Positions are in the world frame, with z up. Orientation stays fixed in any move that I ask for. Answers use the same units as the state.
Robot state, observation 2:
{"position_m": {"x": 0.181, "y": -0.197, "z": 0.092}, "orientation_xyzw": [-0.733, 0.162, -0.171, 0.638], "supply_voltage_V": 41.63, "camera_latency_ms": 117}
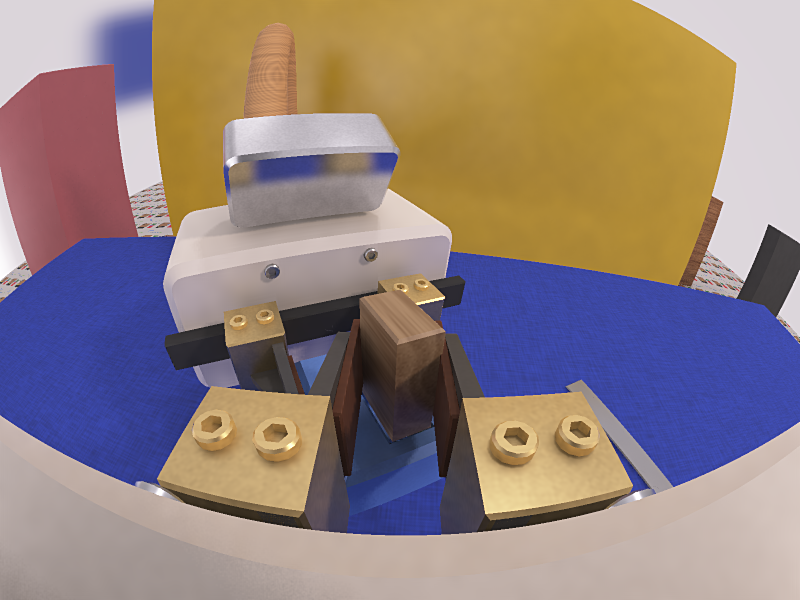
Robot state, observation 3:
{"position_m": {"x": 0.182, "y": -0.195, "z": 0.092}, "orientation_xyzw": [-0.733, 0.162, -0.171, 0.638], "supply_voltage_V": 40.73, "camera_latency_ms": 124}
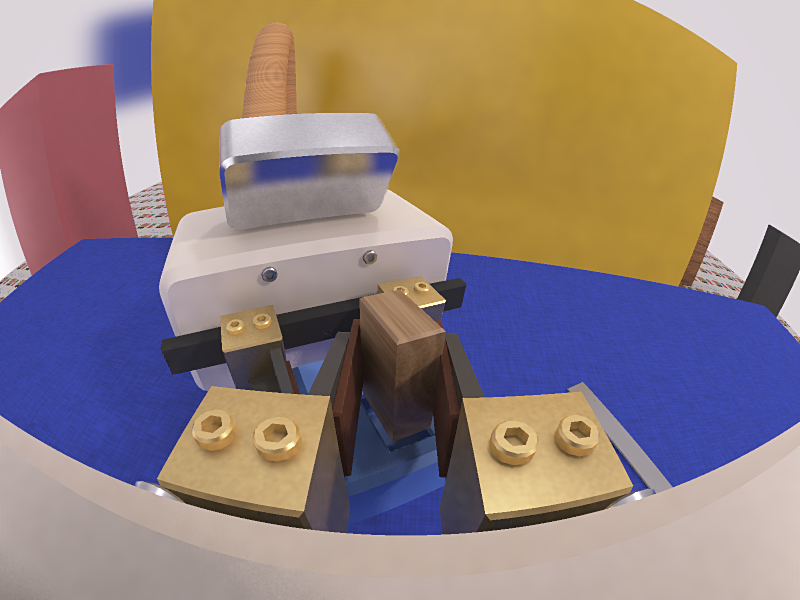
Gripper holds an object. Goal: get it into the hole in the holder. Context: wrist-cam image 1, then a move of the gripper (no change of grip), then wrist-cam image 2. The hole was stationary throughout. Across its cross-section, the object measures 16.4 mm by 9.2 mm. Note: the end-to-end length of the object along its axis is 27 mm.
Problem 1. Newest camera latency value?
124 ms

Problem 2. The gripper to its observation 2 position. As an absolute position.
{"x": 0.181, "y": -0.197, "z": 0.092}

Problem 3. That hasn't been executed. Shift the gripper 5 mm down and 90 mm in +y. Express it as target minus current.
{"x": 0.000, "y": 0.090, "z": -0.005}
